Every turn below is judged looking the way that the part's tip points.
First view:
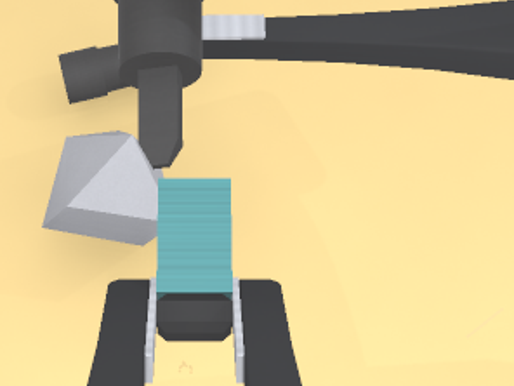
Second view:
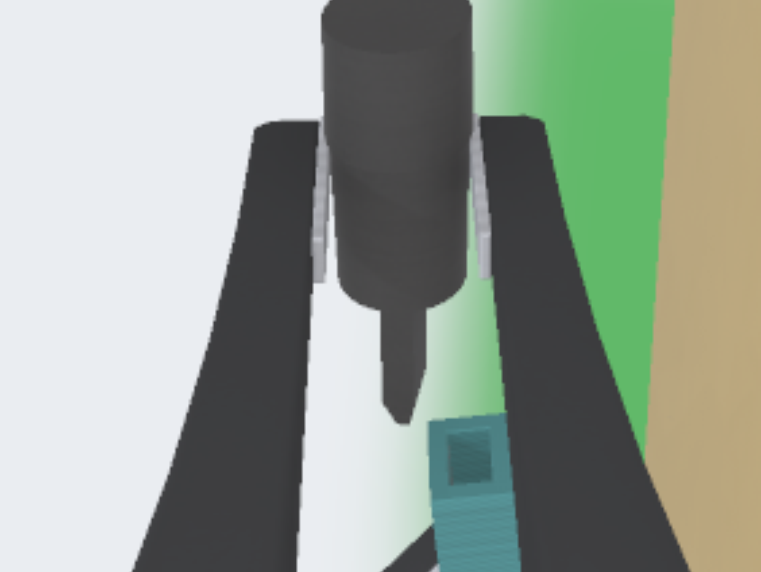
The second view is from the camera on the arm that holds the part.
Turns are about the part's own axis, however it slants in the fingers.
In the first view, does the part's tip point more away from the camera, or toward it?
Toward
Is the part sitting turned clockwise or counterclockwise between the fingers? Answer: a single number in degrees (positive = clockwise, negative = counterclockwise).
12
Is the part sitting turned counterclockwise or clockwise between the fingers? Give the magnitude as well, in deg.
Clockwise, 12°
